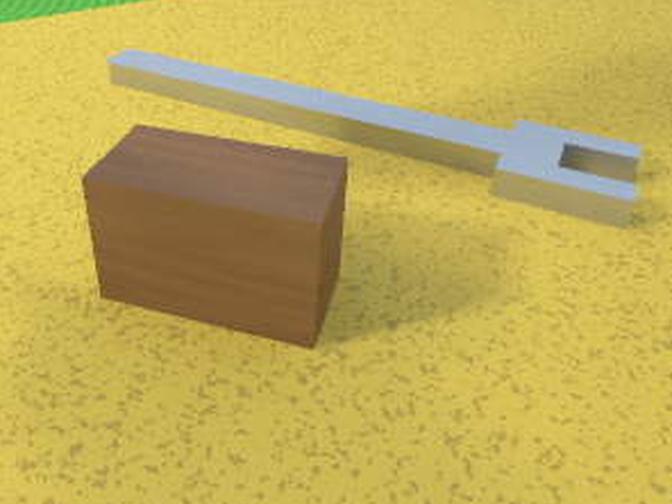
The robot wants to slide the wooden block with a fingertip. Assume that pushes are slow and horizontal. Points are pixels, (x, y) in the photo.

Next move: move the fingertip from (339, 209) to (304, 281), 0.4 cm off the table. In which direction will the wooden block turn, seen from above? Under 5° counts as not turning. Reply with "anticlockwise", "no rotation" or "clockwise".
clockwise
